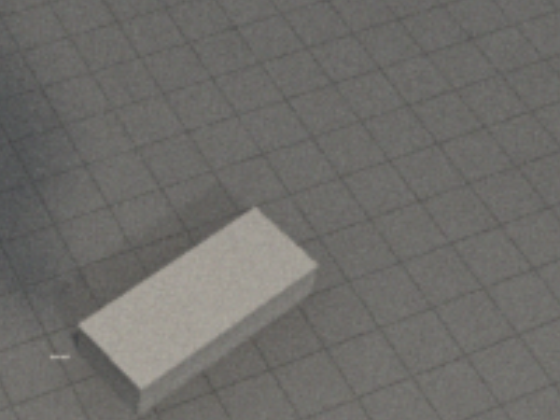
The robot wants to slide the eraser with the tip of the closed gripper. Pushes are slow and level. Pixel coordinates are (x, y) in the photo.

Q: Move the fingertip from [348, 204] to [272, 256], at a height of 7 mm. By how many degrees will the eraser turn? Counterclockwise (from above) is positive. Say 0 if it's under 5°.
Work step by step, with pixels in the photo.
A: In the photo, it goes mostly left.
The center of mass is at [198, 308].
The push's line passes through the center of mass.
Pushing left, through the center of mass, slides it with almost no turn.
Answer: 0
